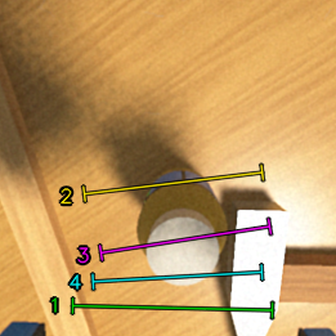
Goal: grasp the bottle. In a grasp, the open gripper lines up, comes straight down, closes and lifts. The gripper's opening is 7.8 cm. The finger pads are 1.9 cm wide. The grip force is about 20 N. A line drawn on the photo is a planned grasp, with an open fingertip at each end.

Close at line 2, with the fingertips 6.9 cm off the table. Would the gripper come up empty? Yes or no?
Yes
